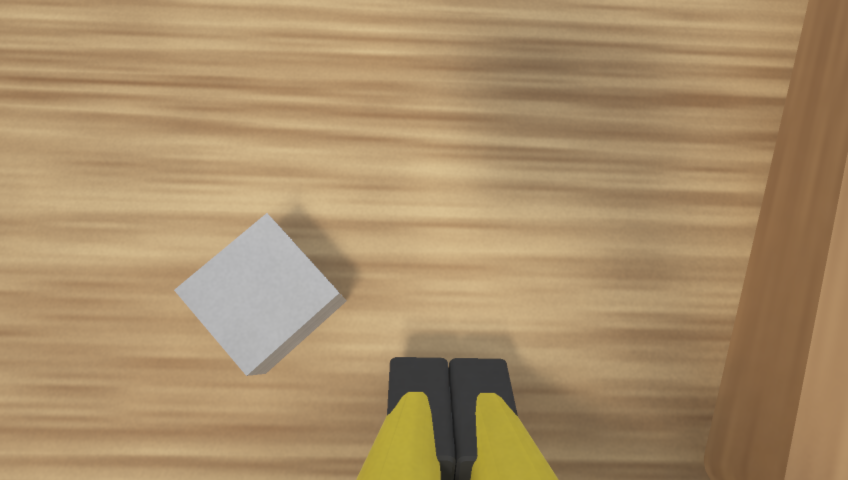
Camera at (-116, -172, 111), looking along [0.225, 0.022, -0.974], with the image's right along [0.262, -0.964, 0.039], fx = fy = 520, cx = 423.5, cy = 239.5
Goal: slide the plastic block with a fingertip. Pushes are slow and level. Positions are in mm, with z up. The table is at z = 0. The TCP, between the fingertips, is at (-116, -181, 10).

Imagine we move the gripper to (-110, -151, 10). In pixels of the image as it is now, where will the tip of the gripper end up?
(307, 298)

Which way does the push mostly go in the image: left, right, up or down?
left

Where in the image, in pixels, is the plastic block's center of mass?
(266, 295)

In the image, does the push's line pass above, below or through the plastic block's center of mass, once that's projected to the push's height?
Above it

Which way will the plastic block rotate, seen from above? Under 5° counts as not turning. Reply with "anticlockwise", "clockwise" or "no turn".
anticlockwise
